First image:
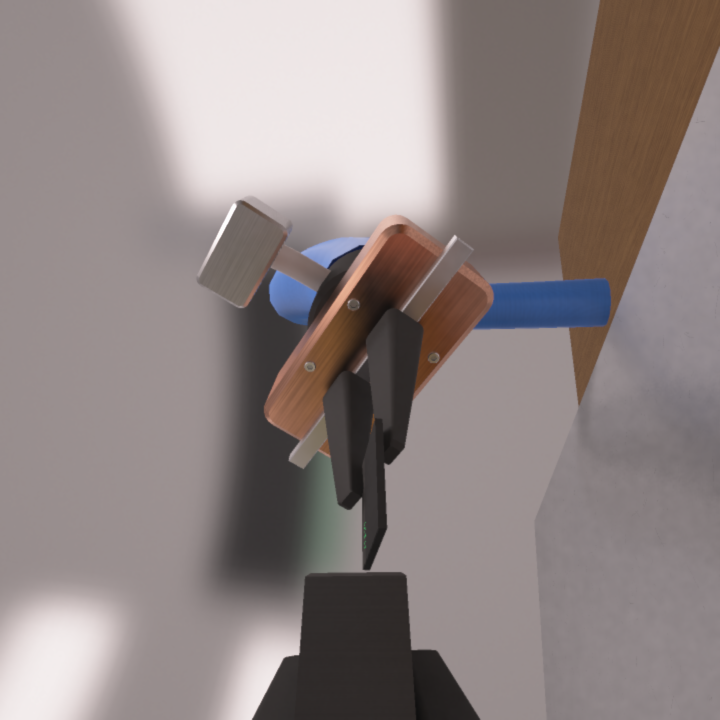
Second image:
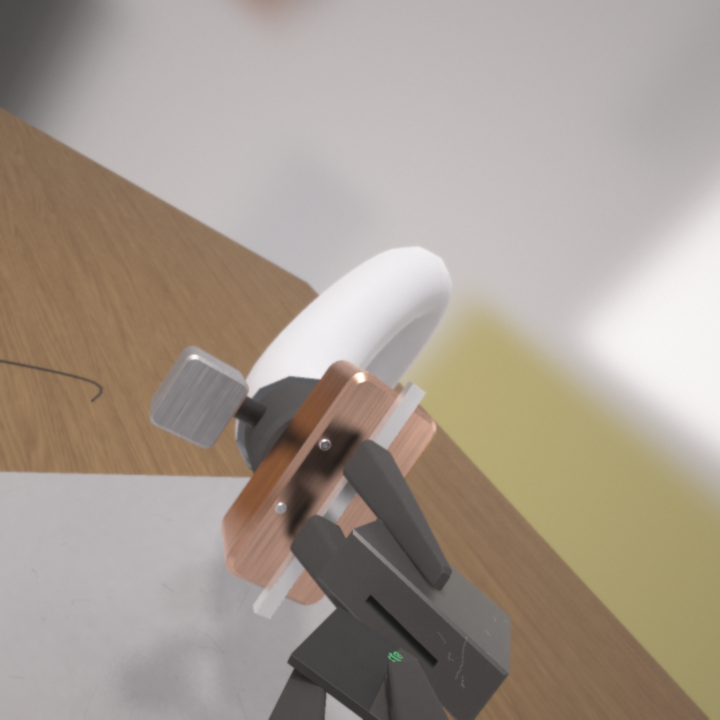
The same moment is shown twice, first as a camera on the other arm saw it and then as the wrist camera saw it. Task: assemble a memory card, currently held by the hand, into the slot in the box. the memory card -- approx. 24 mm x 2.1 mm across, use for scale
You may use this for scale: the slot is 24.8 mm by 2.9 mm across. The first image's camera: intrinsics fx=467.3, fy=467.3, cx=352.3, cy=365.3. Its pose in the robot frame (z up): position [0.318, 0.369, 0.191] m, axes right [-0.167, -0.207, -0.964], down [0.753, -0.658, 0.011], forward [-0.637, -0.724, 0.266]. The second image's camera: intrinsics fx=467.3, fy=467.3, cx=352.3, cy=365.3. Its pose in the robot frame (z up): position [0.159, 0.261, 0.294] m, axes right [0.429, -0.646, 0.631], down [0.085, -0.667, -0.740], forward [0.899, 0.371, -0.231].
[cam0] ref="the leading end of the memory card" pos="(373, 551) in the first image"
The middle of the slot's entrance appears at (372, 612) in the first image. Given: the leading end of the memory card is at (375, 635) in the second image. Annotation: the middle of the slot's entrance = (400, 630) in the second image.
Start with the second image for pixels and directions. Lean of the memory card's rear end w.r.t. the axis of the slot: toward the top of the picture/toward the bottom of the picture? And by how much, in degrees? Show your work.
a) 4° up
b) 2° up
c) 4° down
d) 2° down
Leading end at (375, 635)
30 mm back along its center line: (340, 690)
If it were straight, that would be at (335, 684)
The difference has a component of 5.2 px toward the bottom of the picture
At about 5.54 px/mm, that's 5.2 / 5.54 = 0.9 mm
Its rear end leans asin(0.9 / 30) = 2° that way, so its leading end points toward the top of the picture
So: d

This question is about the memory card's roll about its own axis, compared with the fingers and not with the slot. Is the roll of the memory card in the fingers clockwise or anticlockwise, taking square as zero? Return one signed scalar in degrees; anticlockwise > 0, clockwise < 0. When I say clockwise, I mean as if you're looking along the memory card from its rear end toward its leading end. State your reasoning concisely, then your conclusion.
Across its leading end, its midline runs from (337, 609) to (416, 663)
Square in the fingers, that would run from (332, 631) to (421, 639)
So it's rolled about 27° clockwise
So: -27

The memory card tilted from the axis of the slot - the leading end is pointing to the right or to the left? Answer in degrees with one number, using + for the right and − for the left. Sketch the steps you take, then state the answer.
Leading end at (375, 635)
30 mm back along its center line: (340, 690)
If it were straight, that would be at (335, 684)
The difference has a component of 5.8 px to the right
At about 4.67 px/mm, that's 5.8 / 4.67 = 1.2 mm
Its rear end leans asin(1.2 / 30) = 2° that way, so its leading end points to the left
So: -2

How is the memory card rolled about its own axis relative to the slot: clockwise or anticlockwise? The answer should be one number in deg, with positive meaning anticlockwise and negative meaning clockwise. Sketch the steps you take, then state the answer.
Across its leading end, its midline runs from (337, 609) to (416, 663)
Matched to the slot, that would run from (341, 601) to (412, 671)
So it's rolled about 11° anticlockwise
So: 11

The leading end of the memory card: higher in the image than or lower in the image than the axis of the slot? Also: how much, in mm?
2.1 mm higher

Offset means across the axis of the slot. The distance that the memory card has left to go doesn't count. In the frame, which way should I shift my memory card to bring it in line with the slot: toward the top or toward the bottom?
bottom

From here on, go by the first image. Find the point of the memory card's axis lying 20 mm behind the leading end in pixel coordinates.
(372, 479)

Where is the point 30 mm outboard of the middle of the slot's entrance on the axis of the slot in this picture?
(370, 493)

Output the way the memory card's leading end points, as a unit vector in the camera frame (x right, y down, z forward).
[-0.01, 0.71, -0.71]

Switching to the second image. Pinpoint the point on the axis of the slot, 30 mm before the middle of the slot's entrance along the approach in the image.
(369, 673)

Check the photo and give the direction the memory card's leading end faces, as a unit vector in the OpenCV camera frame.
[0.28, 0.18, 0.94]

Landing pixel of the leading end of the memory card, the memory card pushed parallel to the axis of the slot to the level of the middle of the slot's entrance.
(387, 621)

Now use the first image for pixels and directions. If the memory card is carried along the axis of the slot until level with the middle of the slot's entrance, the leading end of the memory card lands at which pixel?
(375, 606)

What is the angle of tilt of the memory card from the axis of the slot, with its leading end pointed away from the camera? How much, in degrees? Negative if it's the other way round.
-3

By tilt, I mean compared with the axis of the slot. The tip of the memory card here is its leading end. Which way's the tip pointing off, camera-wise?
Toward the camera.

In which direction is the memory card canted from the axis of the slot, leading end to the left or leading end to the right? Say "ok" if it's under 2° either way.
ok
